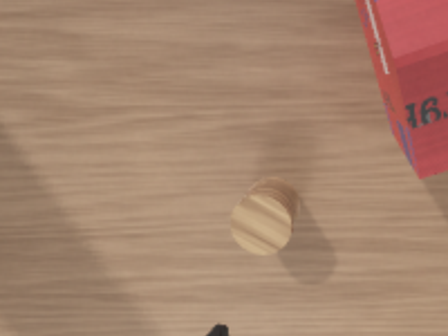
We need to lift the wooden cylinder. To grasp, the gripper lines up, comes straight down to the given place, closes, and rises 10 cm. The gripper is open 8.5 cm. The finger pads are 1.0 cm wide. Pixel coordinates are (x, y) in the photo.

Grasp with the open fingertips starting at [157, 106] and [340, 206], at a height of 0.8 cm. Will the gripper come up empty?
Yes.
